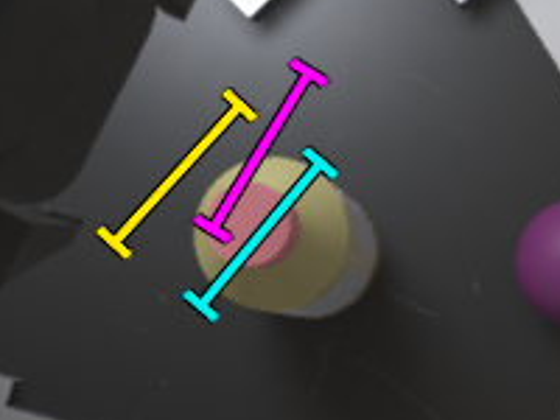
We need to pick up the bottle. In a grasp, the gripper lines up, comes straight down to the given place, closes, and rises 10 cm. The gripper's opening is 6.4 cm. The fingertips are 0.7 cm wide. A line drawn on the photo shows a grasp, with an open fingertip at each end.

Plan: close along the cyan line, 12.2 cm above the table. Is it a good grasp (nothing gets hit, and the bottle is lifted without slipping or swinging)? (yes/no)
yes
